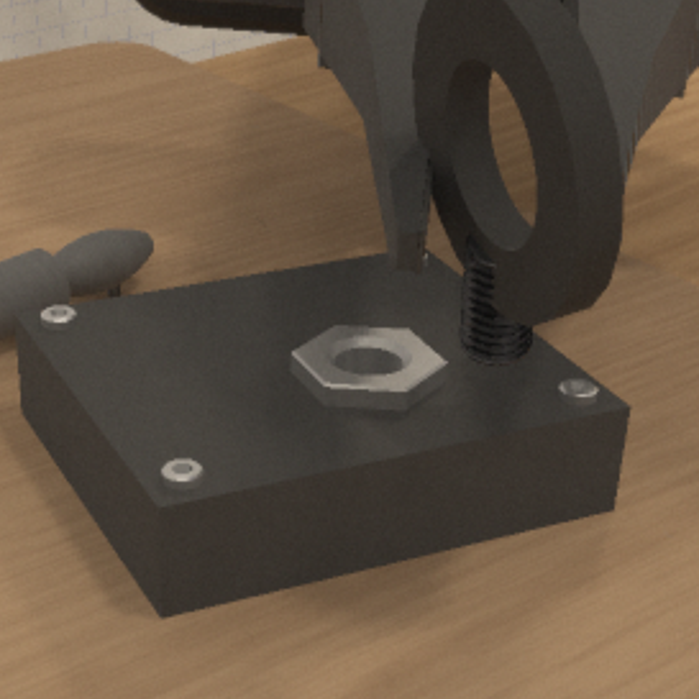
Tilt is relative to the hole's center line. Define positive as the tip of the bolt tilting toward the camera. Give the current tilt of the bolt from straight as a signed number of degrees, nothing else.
-16
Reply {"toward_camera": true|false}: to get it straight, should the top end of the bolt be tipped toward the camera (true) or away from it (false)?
{"toward_camera": false}
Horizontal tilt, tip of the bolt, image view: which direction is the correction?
Left
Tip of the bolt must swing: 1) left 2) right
1
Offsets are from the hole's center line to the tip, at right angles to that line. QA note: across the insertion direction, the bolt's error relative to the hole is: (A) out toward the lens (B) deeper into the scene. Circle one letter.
A
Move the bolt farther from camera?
Yes
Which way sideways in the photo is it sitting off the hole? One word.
right
